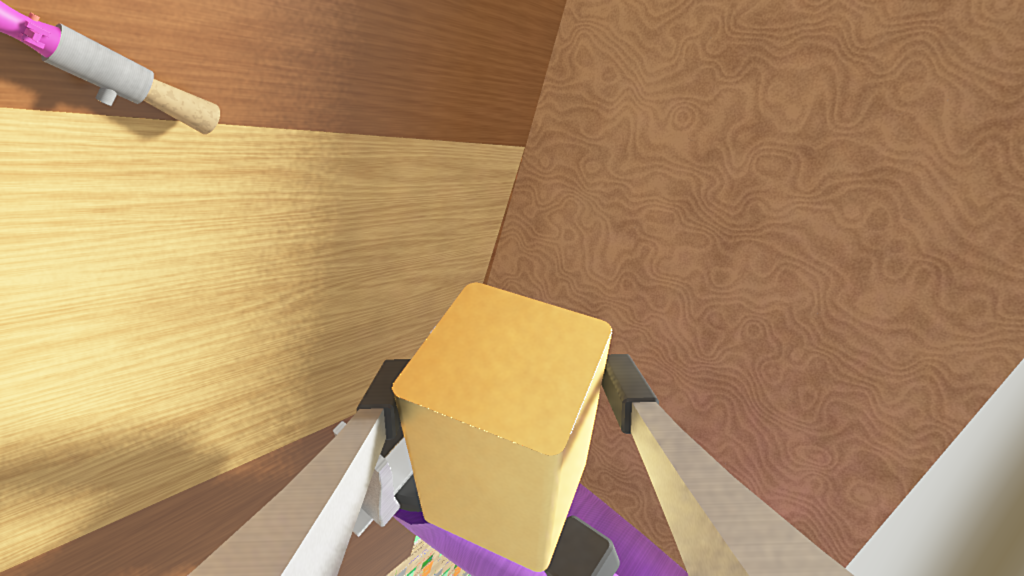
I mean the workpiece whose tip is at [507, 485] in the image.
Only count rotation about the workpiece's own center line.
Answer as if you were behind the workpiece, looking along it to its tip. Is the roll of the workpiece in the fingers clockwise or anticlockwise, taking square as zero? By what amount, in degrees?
Clockwise, 25°
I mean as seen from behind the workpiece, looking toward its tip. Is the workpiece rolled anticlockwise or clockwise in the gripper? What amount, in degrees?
Clockwise, 25°
